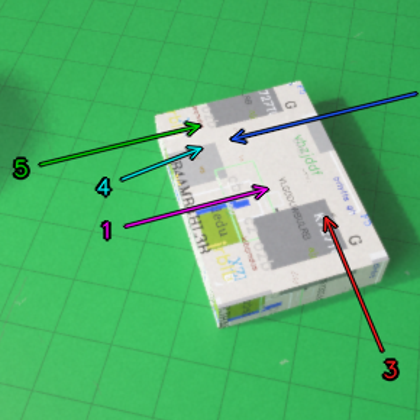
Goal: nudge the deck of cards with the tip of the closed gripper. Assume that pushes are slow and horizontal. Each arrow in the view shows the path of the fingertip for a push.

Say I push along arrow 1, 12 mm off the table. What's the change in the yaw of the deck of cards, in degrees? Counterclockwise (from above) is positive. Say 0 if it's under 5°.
0
